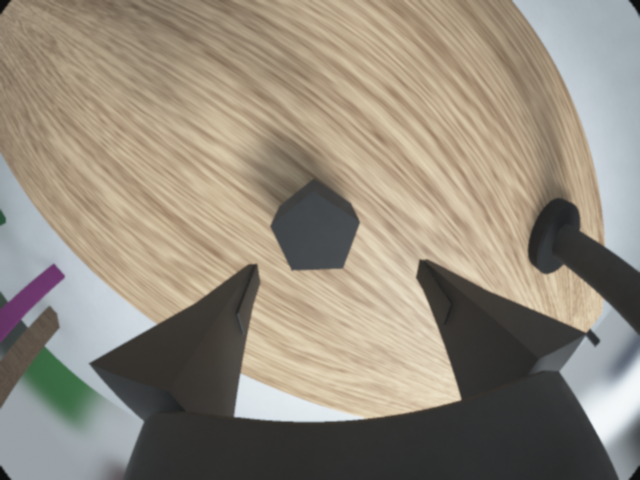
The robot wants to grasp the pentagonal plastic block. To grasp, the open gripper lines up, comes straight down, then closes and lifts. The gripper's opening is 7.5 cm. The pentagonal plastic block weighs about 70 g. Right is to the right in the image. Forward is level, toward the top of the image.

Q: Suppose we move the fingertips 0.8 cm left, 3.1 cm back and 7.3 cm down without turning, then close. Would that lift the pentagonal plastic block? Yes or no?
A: Yes

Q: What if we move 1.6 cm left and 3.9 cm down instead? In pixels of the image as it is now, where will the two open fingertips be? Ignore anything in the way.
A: (247, 238) and (369, 235)

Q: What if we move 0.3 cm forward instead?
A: (258, 267) and (418, 263)
